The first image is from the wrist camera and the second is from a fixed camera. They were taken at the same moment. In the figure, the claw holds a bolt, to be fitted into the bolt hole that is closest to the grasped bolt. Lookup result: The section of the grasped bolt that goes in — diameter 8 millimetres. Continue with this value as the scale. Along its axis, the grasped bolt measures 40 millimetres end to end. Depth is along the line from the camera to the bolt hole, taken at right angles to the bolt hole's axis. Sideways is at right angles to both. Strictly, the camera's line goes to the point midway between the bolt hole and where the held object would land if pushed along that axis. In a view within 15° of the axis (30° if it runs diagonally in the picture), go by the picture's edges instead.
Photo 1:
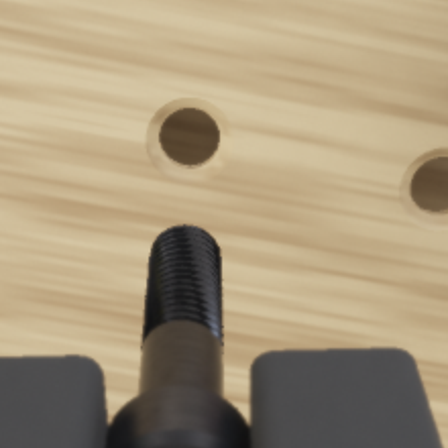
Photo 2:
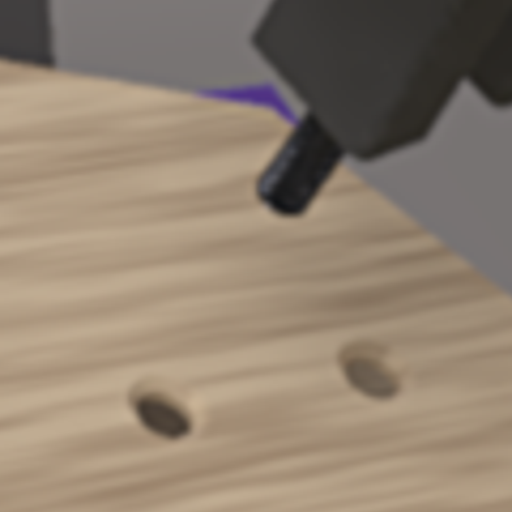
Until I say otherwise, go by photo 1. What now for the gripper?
Tilt the bolt's back end 7 deg towards the camera, pivoting on its tip. Shift the bolt 0.7 mm towards the camera. Then slide it straight in.
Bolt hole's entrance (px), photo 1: [189, 141]
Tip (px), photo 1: [185, 255]
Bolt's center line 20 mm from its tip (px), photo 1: [182, 358]
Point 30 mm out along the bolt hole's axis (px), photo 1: [186, 210]
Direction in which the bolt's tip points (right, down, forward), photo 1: [0.00, -0.58, 0.81]
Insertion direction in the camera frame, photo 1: [-0.01, -0.47, 0.88]
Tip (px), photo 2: [280, 196]
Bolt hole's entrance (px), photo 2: [168, 407]
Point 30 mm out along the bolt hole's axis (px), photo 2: [243, 260]
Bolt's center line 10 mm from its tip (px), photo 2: [314, 149]
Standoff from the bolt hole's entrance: 42.7 mm
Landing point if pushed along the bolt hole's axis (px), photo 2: [171, 411]
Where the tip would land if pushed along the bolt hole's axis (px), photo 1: [189, 146]
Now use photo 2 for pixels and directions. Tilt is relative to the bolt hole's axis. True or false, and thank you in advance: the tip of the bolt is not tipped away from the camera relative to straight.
False
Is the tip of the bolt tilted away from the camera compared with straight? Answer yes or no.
yes
